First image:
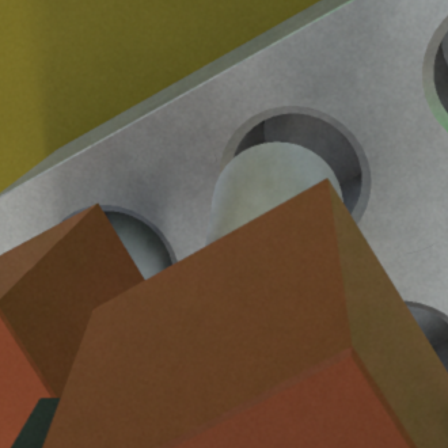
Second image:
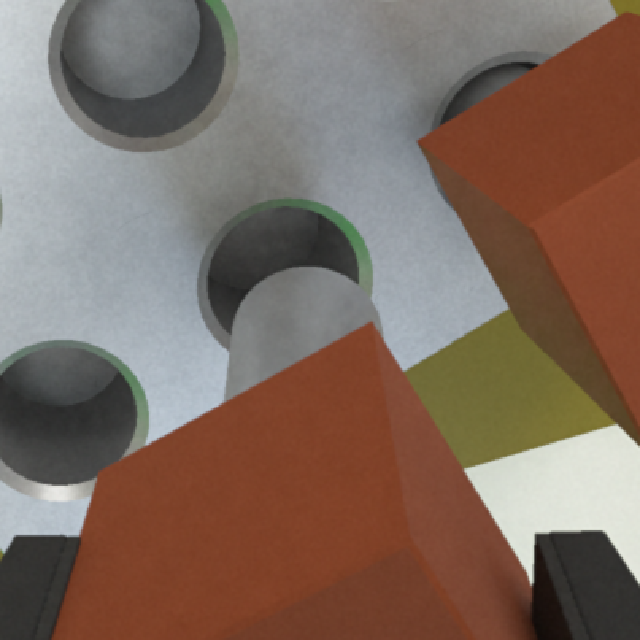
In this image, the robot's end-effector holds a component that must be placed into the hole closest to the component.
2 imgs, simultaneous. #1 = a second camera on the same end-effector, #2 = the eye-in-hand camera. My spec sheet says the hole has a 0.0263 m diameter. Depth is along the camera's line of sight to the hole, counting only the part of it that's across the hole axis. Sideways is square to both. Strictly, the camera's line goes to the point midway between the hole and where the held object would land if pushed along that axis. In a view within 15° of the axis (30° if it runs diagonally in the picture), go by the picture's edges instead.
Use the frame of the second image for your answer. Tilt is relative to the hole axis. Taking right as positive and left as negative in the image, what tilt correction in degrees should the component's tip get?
-9°

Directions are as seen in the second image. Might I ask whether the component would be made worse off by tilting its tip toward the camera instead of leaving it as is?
No

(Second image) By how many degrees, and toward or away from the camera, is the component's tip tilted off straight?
5 degrees, away from the camera.

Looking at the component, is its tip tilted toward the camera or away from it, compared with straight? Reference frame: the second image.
away

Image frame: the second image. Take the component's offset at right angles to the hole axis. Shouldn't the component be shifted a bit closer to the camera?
Yes

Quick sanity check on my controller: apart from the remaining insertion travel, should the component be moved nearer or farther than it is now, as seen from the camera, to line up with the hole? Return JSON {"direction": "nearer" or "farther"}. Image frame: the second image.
{"direction": "nearer"}
